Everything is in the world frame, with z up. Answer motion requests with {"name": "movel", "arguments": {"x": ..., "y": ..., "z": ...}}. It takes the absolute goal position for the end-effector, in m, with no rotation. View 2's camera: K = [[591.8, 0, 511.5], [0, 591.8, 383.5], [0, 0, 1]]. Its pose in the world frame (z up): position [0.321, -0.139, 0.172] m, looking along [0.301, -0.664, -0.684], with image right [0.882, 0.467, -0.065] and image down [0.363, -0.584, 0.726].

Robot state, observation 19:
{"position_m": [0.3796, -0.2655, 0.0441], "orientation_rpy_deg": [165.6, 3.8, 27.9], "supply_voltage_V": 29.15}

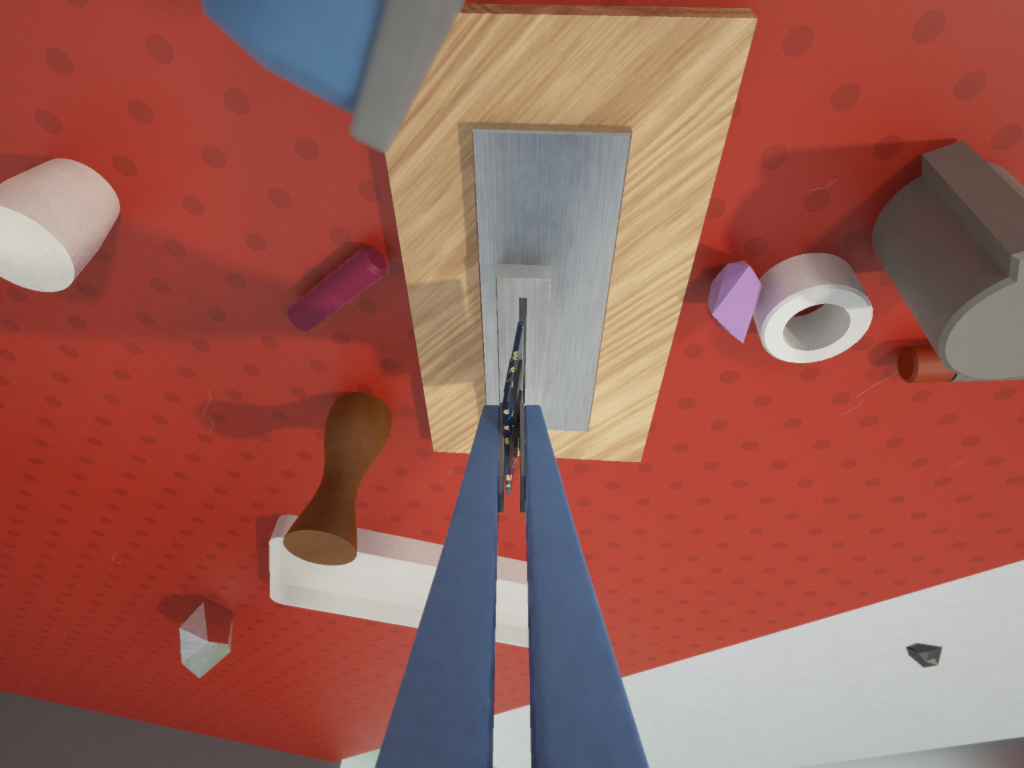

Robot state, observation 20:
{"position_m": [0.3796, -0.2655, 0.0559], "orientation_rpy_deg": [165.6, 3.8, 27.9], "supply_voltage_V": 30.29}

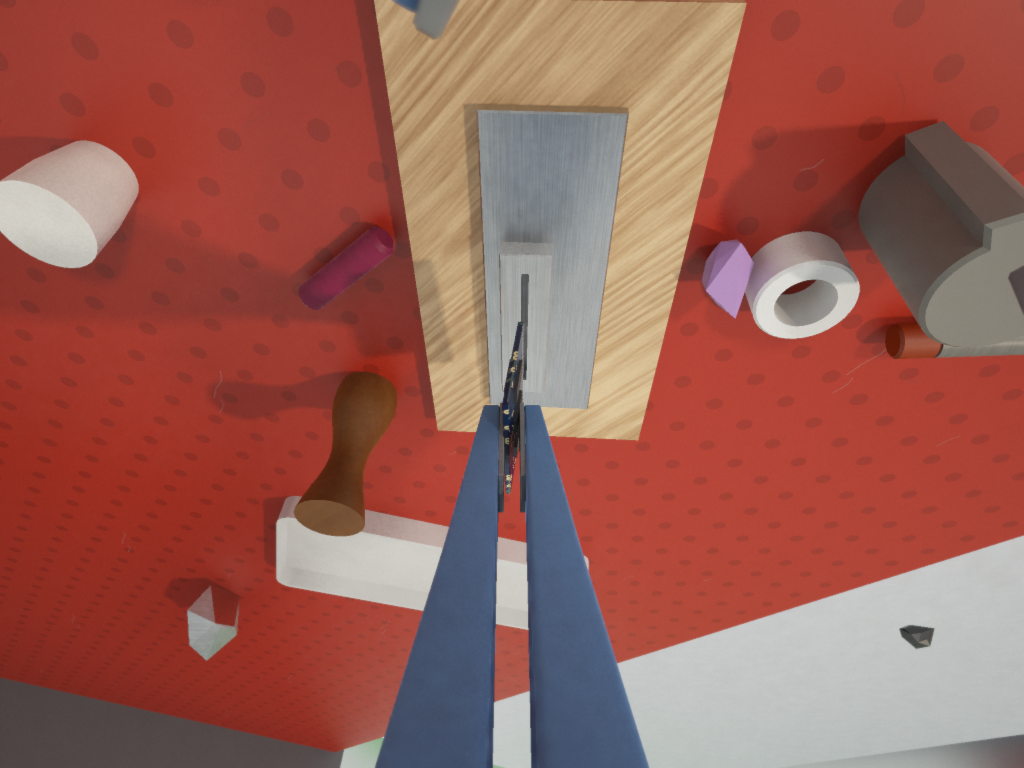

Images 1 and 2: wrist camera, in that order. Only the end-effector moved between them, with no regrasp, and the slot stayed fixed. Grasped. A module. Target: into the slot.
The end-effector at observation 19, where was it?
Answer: [0.3796, -0.2655, 0.0441]
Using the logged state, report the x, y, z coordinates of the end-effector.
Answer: [0.3796, -0.2655, 0.0559]
